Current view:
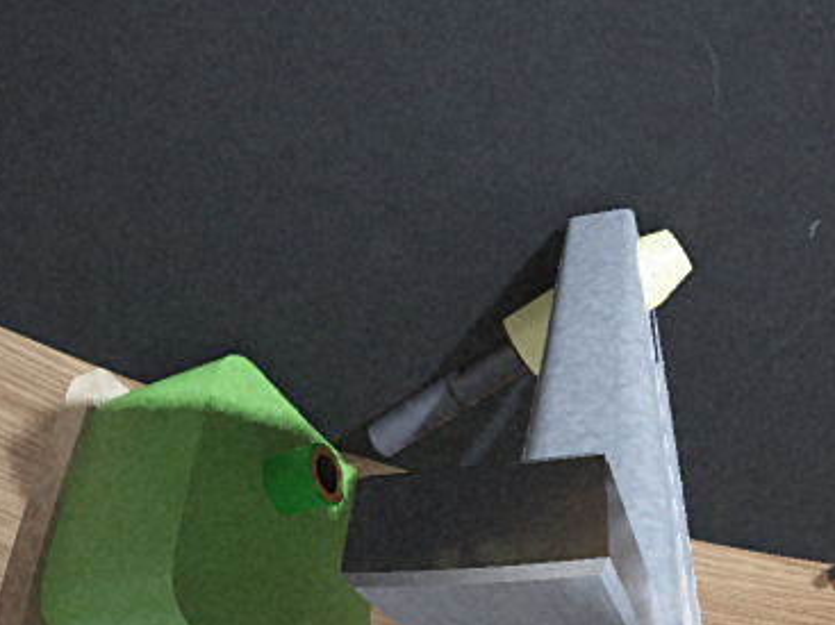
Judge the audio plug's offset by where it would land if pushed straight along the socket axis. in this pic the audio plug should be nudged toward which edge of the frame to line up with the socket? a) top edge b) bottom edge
b
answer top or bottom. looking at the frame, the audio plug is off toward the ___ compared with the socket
top
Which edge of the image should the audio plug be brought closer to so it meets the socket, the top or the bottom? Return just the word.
bottom
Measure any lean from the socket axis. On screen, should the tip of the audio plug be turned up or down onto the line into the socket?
up
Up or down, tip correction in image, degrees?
Up 15°
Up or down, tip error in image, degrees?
Down 15°
